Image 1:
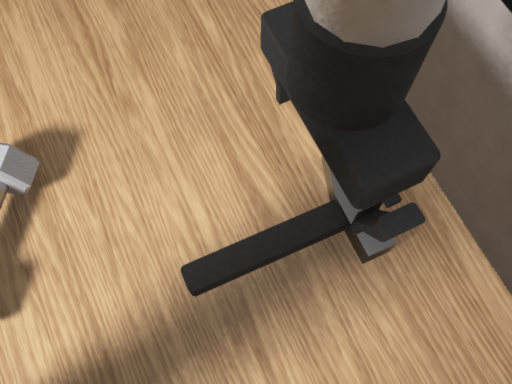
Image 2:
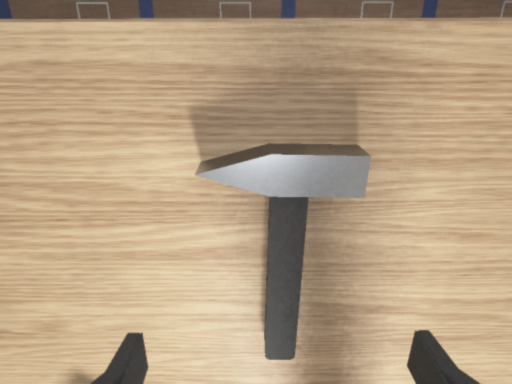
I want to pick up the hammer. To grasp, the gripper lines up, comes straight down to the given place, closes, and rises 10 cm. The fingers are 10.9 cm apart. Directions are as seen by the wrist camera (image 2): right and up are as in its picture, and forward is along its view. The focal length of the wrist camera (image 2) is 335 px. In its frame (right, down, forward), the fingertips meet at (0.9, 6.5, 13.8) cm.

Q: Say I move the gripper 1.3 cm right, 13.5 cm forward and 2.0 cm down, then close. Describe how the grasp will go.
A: It swings in the fingers, since they grip too far from its center of mass.

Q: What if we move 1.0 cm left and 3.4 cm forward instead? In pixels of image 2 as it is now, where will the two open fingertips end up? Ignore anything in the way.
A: (147, 318) and (359, 317)

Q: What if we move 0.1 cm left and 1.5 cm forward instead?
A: (154, 334) and (393, 333)
